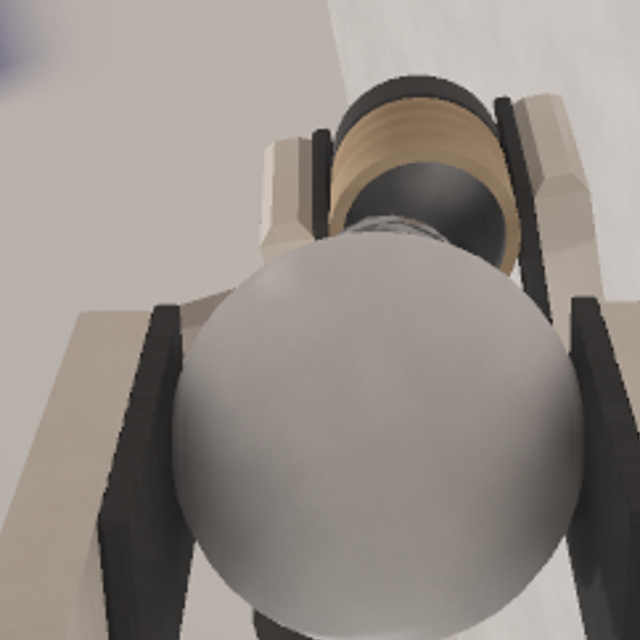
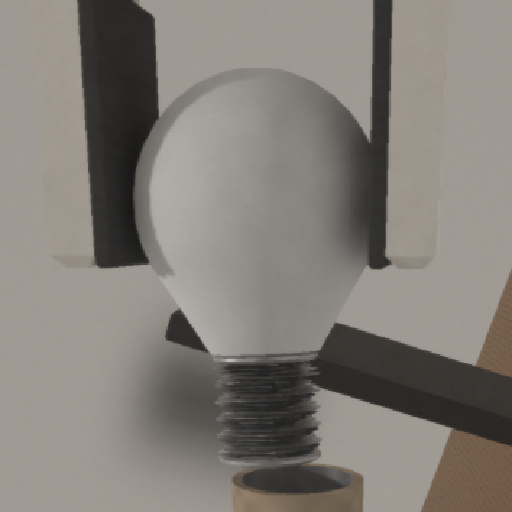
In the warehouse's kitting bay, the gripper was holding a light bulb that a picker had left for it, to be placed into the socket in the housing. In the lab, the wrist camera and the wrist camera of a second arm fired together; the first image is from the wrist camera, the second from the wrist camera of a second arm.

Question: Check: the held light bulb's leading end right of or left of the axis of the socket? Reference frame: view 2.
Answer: left
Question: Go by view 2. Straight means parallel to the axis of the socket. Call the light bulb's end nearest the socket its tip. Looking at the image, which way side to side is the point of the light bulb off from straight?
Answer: Right
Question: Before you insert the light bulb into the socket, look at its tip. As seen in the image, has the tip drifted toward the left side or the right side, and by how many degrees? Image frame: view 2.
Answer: The right side, 2 degrees
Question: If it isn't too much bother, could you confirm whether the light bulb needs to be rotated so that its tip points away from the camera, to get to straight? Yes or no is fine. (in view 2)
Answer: Yes
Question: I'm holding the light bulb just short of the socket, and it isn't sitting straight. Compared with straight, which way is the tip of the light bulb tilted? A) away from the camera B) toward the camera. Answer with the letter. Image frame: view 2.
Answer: B
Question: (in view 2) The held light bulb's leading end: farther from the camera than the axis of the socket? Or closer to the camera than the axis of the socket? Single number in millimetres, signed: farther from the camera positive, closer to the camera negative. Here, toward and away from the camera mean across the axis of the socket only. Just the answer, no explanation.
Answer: -2.4
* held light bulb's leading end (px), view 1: x=391, y=282
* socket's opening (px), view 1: x=424, y=238
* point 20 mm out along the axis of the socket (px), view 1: x=433, y=333
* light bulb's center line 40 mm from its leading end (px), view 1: x=373, y=490
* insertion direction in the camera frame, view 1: [0.00, -0.40, 0.92]
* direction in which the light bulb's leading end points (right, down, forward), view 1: [0.05, -0.35, 0.94]
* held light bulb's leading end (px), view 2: x=270, y=459
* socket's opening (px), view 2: x=297, y=478
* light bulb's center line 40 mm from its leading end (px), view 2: x=255, y=135
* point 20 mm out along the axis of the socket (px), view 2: x=297, y=328
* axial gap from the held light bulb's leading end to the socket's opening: 3.2 mm
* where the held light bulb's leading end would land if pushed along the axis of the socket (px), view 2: x=270, y=483
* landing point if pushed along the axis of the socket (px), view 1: x=391, y=268
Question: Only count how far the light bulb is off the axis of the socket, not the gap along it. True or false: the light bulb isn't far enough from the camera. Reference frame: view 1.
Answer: False
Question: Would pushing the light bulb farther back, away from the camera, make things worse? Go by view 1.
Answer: Yes
